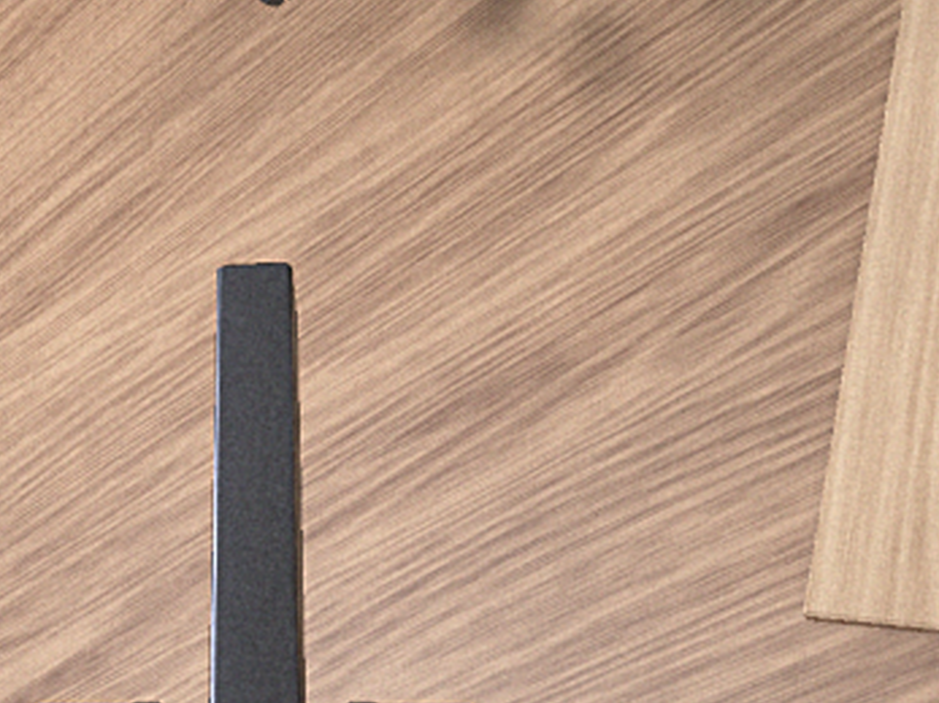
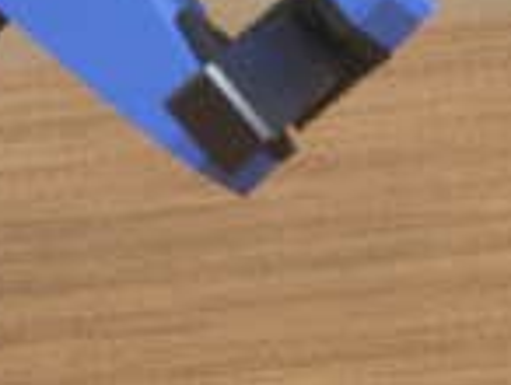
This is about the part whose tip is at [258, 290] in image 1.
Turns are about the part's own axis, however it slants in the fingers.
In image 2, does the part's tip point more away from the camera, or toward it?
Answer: toward
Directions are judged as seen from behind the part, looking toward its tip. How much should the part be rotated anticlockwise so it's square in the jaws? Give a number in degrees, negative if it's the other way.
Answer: -5
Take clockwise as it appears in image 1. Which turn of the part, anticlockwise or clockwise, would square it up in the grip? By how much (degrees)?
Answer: clockwise, 5°
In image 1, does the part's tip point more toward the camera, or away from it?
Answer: away
